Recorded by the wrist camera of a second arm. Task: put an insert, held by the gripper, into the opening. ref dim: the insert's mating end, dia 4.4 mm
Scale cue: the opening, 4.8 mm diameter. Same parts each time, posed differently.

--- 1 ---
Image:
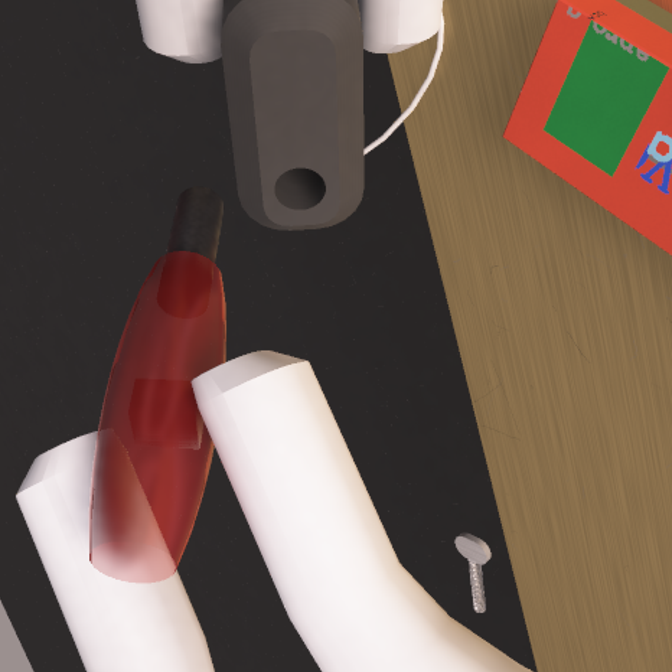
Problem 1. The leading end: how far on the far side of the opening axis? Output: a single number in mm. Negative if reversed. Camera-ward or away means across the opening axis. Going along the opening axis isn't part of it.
+1.6
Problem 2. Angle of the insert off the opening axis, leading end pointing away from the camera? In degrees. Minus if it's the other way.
-5
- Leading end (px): [200, 203]
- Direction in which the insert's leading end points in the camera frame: [0.06, -0.75, 0.66]

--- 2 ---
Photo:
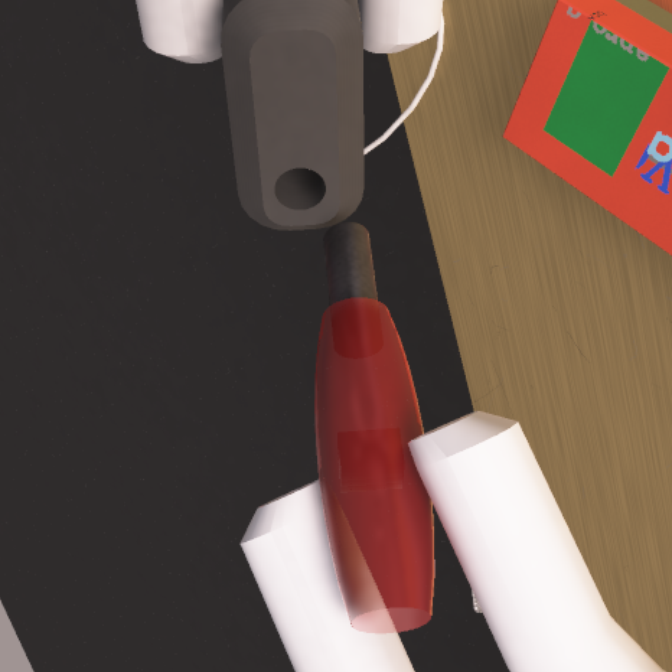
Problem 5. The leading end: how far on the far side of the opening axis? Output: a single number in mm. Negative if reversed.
+4.8
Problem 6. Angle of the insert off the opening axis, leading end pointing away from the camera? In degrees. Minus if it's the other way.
-12
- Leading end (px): [346, 236]
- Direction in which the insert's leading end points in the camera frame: [-0.06, -0.82, 0.56]

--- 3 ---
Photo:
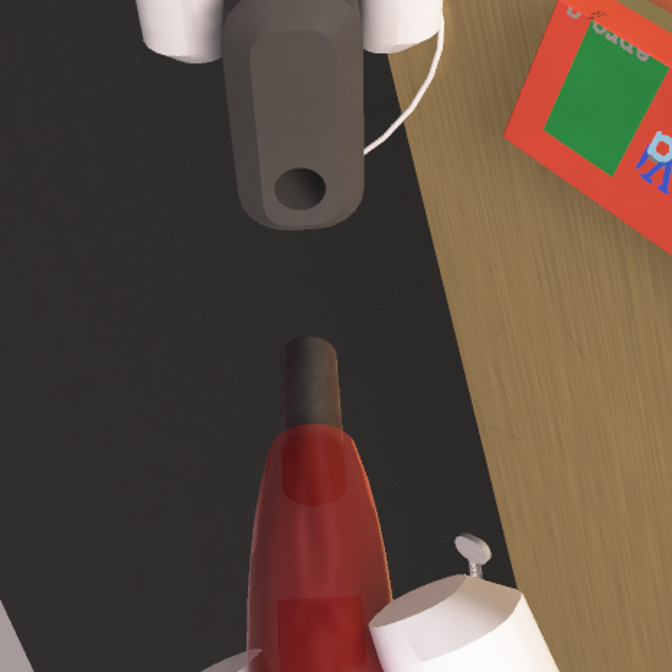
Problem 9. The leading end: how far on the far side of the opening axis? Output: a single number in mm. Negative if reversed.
0.0
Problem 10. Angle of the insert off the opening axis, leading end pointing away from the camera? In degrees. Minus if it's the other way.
0
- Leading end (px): [308, 355]
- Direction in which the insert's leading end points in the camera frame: [-0.03, -0.69, 0.72]

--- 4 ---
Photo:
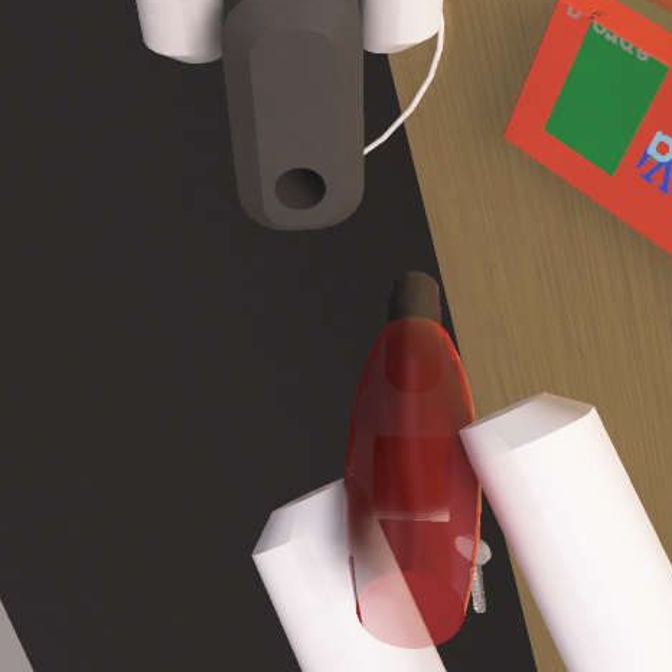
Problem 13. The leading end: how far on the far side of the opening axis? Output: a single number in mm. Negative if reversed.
+4.6
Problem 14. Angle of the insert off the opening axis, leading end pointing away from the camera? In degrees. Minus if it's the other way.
+14
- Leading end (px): [414, 292]
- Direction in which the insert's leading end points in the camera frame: [0.11, -0.51, 0.85]

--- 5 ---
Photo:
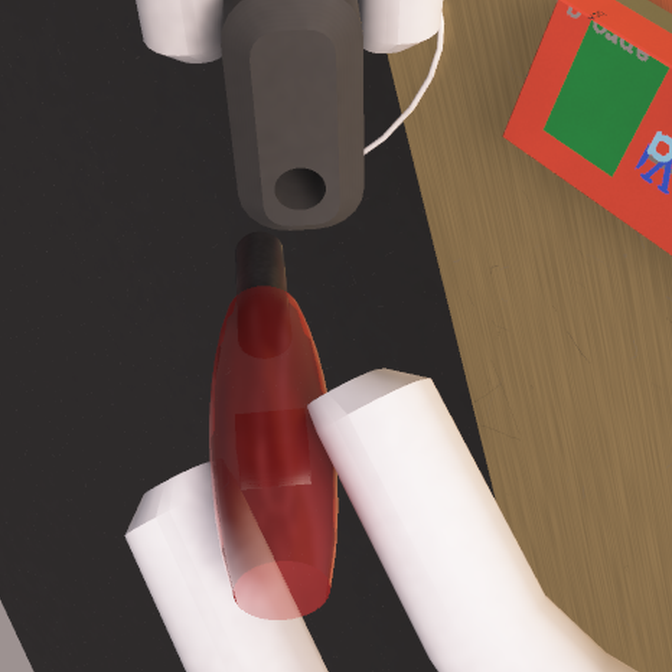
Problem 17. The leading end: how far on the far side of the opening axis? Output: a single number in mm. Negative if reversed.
+2.7
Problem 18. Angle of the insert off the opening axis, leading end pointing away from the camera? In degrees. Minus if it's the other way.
+5
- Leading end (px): [259, 250]
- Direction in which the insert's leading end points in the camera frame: [-0.07, -0.63, 0.78]

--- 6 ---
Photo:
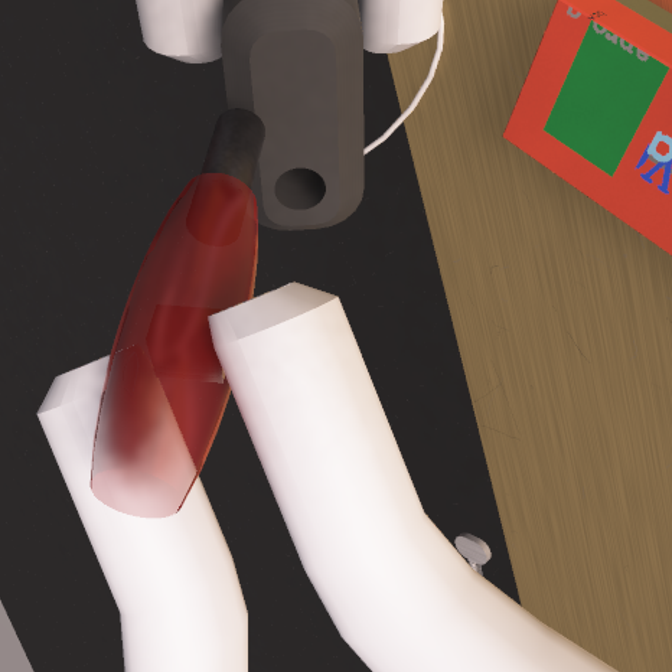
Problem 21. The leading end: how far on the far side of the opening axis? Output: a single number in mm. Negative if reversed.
-7.0
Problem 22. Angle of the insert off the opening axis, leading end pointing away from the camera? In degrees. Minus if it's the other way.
-6
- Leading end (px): [241, 127]
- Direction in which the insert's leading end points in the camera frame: [0.14, -0.76, 0.63]

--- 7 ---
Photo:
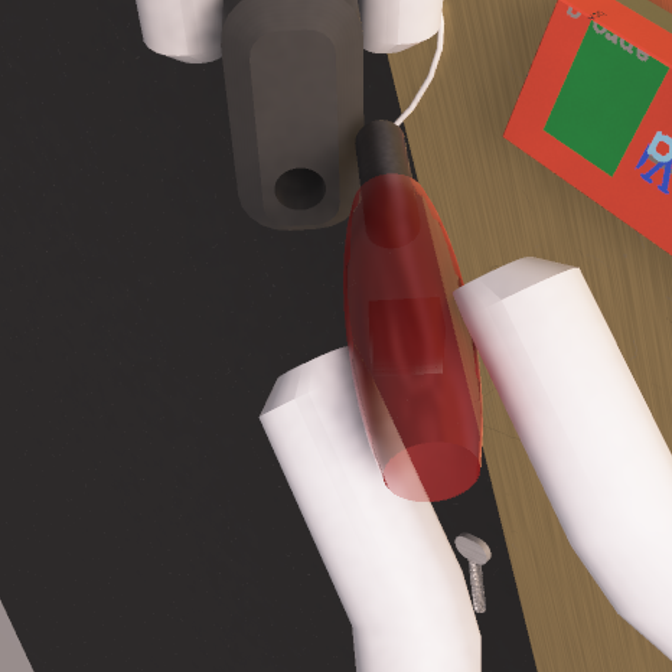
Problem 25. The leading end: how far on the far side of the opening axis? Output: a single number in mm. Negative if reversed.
-4.8
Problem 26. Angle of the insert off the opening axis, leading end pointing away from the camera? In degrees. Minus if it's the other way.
0
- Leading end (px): [379, 140]
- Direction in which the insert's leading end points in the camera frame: [-0.03, -0.69, 0.72]

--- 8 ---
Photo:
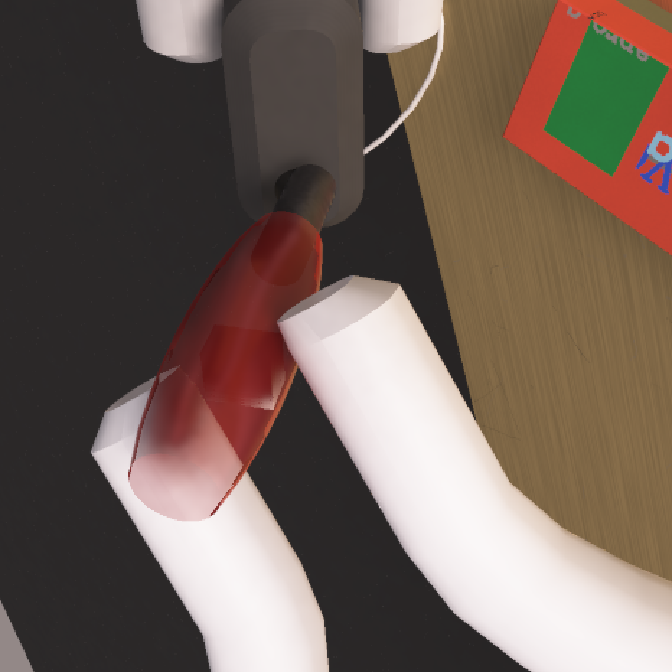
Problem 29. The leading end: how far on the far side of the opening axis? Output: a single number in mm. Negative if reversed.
-2.1
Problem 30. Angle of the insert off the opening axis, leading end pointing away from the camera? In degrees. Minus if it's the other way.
+6
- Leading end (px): [313, 185]
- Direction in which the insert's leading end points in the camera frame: [0.24, -0.61, 0.75]
